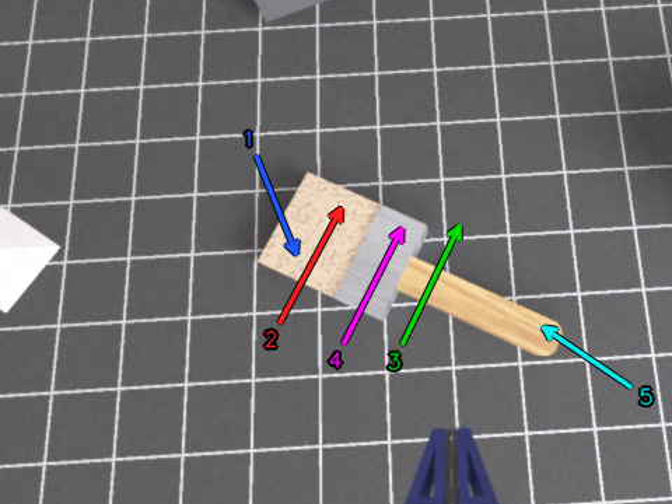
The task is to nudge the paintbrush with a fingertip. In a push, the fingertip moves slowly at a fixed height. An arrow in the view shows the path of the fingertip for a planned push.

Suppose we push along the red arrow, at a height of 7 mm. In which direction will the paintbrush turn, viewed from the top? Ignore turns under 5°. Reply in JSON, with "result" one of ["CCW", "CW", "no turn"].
{"result": "CW"}
